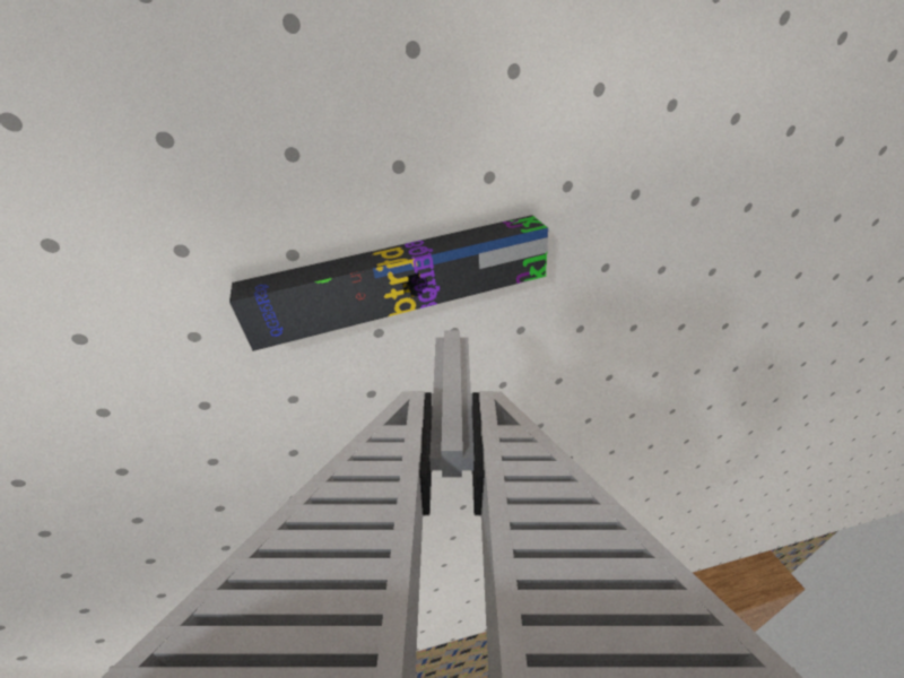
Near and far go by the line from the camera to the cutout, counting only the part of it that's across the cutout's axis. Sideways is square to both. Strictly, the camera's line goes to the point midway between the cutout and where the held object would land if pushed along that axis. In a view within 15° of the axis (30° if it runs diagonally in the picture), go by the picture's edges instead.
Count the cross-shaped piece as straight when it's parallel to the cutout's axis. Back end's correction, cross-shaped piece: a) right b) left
a
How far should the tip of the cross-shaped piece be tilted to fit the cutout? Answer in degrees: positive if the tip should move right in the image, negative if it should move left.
-17°
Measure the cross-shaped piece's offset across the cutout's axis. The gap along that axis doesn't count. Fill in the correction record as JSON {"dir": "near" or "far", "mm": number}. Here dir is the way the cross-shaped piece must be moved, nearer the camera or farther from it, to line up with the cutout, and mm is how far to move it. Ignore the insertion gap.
{"dir": "far", "mm": 5}
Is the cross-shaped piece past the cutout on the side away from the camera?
No
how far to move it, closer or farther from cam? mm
farther, 5 mm
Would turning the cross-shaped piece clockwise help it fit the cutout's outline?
No.
